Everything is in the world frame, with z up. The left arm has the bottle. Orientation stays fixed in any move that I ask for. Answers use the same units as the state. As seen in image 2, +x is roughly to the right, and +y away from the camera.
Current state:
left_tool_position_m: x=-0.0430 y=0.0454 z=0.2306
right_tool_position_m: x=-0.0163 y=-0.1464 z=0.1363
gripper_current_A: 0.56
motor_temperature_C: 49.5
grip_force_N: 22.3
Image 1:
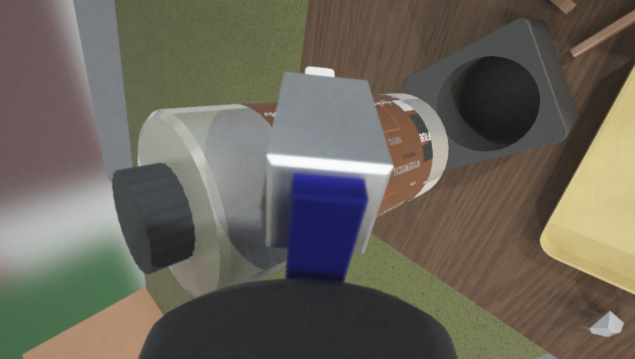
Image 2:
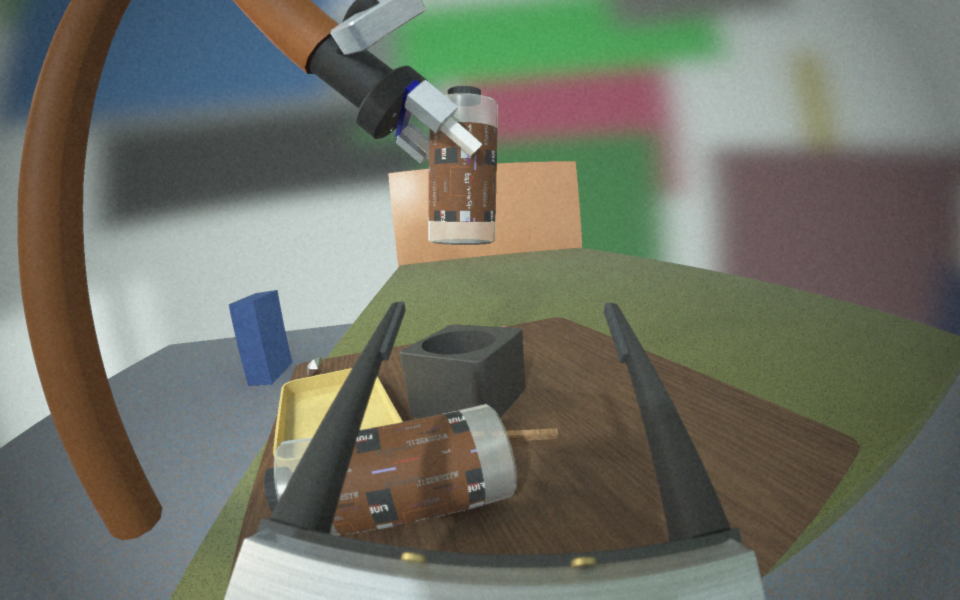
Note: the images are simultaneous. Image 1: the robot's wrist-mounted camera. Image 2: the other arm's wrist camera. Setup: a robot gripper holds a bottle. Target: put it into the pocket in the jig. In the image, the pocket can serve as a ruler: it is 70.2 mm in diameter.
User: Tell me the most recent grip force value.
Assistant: 22.3 N

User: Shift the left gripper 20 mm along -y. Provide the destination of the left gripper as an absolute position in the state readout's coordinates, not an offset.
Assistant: x=-0.0430 y=0.0254 z=0.2306
